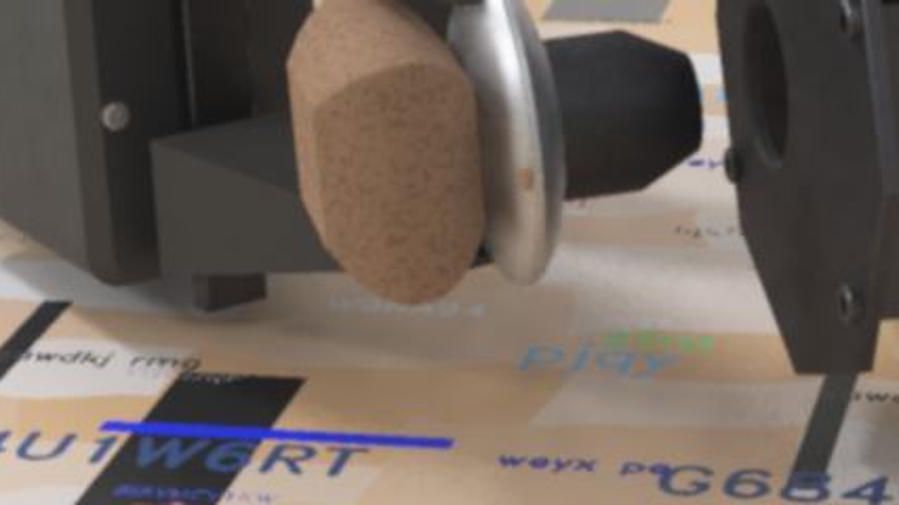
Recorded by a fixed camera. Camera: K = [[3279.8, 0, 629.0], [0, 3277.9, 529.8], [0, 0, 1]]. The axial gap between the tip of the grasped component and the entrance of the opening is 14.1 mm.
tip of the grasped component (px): (690, 102)
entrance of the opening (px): (764, 83)
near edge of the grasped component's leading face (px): (702, 101)
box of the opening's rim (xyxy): [743, 3, 786, 164]
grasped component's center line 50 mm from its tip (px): (391, 143)
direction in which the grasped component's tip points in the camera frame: [0.97, -0.16, 0.19]
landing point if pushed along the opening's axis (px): (773, 93)
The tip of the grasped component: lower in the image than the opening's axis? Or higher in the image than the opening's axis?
lower
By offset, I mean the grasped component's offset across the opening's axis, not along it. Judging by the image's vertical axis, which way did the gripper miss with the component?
Down
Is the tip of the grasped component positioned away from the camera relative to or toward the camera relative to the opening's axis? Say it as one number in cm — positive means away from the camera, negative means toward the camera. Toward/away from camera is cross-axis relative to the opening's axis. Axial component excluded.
-0.51
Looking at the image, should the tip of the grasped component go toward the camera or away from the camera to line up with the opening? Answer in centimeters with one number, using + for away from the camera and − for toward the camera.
0.51
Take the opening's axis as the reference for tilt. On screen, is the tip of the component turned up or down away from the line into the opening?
up
